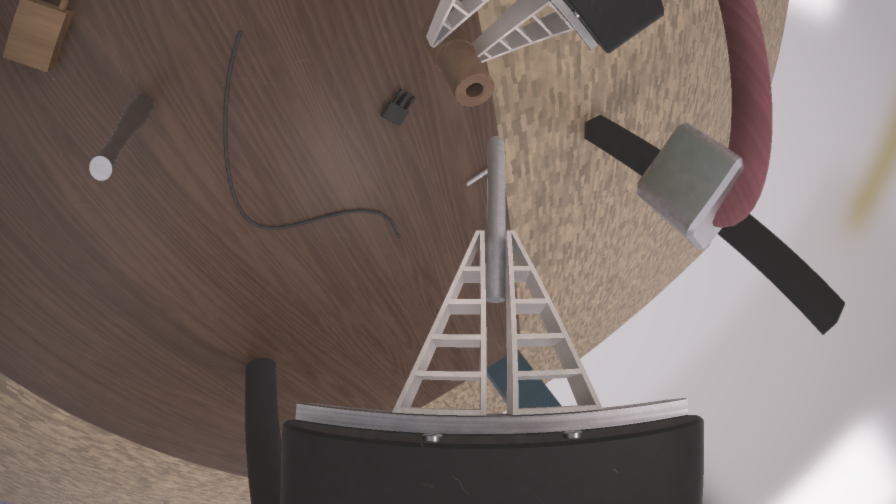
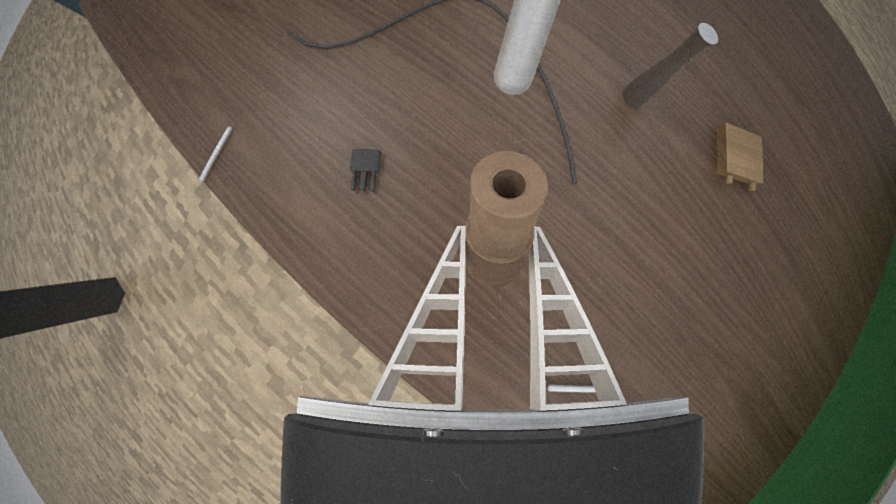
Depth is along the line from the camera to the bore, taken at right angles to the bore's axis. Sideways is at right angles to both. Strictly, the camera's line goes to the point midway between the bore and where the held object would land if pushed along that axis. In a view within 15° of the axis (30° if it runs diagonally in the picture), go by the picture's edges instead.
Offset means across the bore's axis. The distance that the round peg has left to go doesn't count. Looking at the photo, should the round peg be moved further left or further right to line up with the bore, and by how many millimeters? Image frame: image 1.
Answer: Further right, 1.7 mm

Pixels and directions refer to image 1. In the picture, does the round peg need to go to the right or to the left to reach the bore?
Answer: It needs to go to the right.

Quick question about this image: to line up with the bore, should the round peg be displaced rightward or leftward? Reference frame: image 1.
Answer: It should be displaced rightward.

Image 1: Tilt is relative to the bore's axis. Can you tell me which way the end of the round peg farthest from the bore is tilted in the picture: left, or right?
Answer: Left

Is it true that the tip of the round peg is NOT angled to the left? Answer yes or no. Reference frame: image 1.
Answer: yes

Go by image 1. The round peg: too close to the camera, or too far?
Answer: Too far

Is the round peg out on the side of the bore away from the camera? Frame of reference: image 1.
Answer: Yes
